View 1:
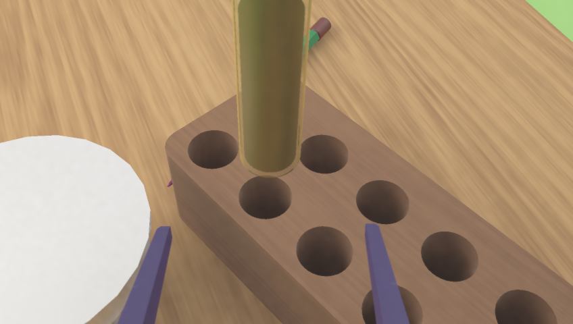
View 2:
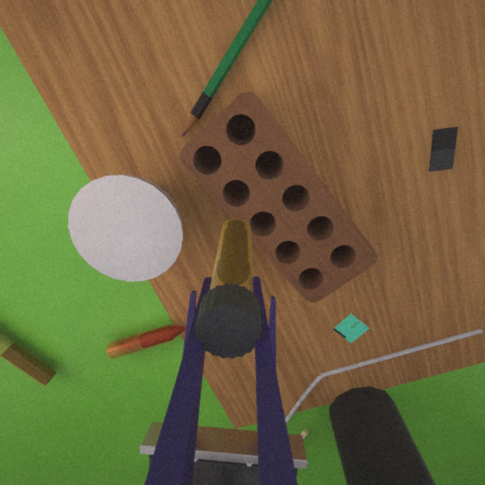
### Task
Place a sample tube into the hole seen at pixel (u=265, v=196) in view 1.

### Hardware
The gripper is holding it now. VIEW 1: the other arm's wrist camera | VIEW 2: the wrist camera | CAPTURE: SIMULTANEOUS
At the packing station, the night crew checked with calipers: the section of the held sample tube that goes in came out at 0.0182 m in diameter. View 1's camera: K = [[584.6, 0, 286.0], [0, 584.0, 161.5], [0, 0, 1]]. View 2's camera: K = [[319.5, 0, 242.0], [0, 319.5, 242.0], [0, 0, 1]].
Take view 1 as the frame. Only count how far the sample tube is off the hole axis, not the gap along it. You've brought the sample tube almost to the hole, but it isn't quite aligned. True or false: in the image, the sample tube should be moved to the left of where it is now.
True

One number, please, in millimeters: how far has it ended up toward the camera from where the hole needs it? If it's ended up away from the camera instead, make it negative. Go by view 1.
+13 mm
